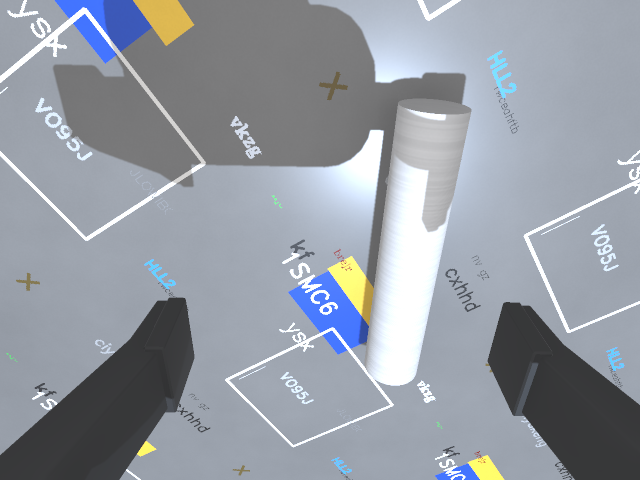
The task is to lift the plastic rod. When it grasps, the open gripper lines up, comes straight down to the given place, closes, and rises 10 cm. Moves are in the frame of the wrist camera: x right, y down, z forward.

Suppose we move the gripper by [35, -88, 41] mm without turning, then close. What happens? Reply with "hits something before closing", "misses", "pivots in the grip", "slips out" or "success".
success

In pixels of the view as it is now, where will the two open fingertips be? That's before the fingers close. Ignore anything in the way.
[305, 92] and [538, 97]

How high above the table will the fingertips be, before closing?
12 mm

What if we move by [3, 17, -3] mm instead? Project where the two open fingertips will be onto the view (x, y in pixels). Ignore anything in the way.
[199, 386] and [509, 390]

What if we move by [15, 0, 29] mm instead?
[252, 313] and [503, 316]

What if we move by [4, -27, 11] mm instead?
[211, 243] and [492, 248]

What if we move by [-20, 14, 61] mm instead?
[186, 332] and [398, 335]

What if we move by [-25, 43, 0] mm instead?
[111, 464] and [416, 466]

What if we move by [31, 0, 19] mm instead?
[294, 317] and [560, 321]

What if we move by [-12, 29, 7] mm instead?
[160, 412] and [450, 415]

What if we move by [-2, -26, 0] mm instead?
[184, 244] and [488, 249]
